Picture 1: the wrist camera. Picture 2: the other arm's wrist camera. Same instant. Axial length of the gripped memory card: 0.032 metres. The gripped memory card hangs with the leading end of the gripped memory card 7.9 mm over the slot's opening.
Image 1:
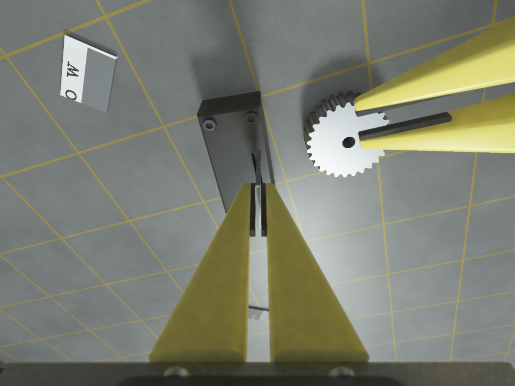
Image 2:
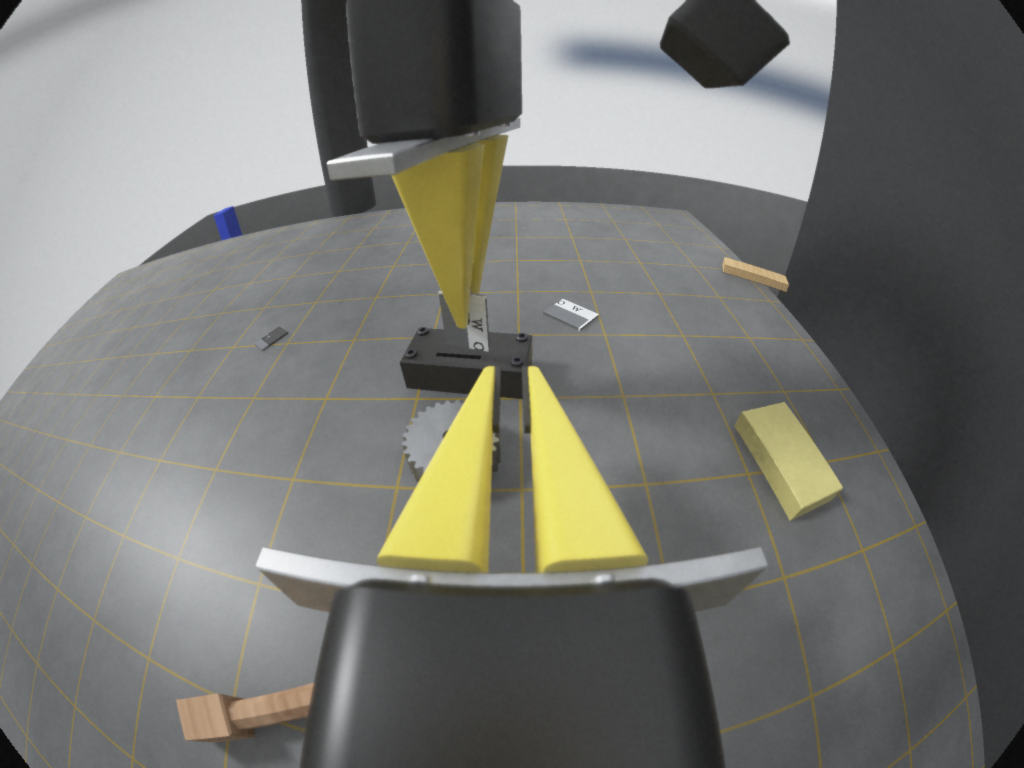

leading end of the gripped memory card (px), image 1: [258, 170]
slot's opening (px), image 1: [257, 172]
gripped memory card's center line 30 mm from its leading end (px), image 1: [258, 206]
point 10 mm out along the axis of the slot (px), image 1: [257, 182]
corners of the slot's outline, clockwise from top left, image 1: [251, 153], [257, 152], [264, 190], [258, 190]
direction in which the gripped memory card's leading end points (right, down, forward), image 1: [0.02, -0.60, 0.80]
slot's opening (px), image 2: [458, 355]
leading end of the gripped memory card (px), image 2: [467, 346]
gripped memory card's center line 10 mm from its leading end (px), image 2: [465, 331]
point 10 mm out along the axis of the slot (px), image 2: [456, 341]
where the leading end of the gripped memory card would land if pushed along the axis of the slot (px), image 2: [469, 358]
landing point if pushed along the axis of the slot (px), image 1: [258, 162]
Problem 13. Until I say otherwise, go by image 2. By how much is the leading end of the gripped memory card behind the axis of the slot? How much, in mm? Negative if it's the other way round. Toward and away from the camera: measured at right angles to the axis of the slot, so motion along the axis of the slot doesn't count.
-3.4
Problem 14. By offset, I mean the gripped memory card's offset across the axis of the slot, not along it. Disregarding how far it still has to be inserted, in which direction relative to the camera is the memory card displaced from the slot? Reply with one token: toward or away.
toward
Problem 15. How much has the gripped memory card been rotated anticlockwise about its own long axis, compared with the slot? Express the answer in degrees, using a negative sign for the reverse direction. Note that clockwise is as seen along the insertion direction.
-9.3
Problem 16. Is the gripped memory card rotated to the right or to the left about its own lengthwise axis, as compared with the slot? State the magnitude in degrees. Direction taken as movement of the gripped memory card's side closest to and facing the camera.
left, 9.3°
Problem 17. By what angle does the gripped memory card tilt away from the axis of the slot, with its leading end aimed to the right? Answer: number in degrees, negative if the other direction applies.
-0.2
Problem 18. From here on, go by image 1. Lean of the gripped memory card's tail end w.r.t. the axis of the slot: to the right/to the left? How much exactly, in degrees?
left, 0.9°
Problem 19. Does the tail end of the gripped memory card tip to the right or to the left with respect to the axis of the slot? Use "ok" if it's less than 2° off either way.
ok
